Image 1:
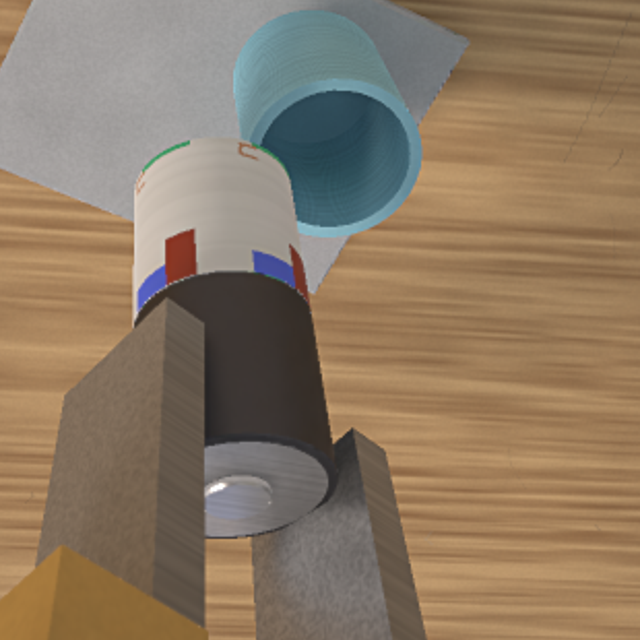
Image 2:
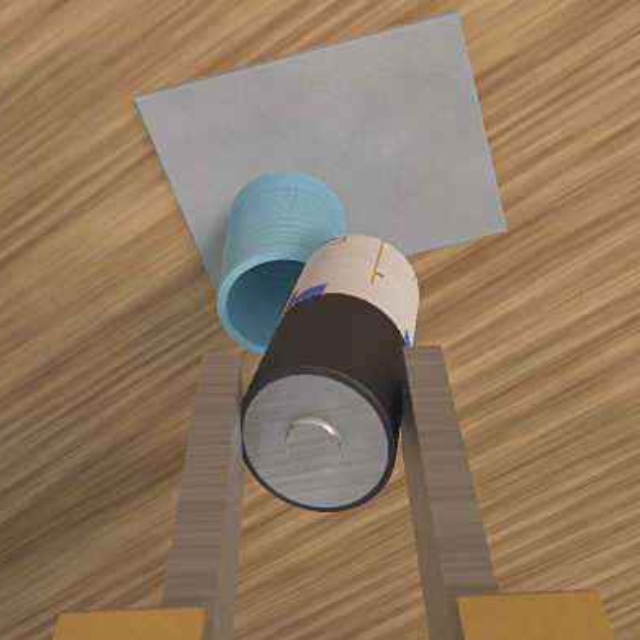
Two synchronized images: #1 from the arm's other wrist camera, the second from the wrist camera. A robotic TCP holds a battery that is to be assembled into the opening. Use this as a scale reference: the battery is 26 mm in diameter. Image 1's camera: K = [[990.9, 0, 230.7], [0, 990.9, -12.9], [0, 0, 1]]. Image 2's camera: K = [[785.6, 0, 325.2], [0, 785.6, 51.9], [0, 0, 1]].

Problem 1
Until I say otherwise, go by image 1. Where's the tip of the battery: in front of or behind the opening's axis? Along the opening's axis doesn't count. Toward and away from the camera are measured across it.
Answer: In front

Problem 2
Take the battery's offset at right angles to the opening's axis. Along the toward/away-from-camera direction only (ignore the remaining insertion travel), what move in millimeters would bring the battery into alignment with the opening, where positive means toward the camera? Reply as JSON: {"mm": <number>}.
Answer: {"mm": -5.5}

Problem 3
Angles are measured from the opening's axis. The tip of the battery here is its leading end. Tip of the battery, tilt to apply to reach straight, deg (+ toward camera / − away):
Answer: -17°

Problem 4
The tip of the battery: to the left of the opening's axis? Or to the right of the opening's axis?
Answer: Left

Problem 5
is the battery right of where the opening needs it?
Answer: no
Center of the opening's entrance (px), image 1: (334, 160)
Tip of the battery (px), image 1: (212, 191)
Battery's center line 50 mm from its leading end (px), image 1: (236, 491)
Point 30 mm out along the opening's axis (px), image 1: (366, 258)
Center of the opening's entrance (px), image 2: (283, 306)
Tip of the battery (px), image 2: (359, 289)
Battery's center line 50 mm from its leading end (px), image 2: (314, 442)
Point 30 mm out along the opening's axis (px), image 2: (280, 408)
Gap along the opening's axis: 11.2 mm
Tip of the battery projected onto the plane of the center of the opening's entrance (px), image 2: (356, 256)
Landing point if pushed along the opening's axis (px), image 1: (209, 158)
